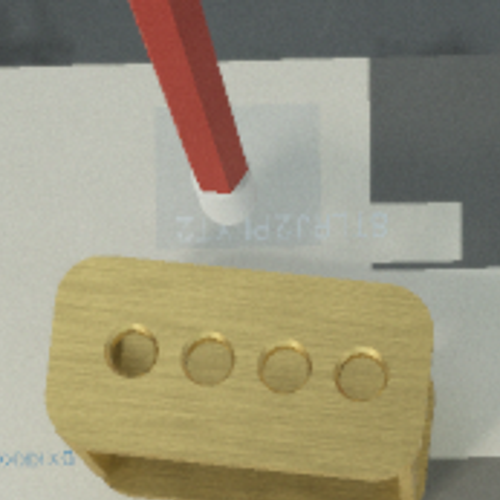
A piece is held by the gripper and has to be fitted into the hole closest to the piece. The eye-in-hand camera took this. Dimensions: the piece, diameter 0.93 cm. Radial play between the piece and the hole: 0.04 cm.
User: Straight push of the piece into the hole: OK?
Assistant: Yes. It's lined up and straight, so slide it straight in.
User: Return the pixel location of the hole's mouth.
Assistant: (284, 366)
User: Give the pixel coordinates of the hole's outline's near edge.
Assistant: (291, 388)
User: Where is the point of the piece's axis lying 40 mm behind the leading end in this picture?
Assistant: (179, 45)
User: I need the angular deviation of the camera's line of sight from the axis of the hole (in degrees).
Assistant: 21.3 deg
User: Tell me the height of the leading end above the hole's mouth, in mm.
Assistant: 73.2 mm
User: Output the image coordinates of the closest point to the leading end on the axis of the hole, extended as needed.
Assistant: (229, 199)
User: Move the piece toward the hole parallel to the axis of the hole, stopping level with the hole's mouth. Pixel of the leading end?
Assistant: (284, 366)
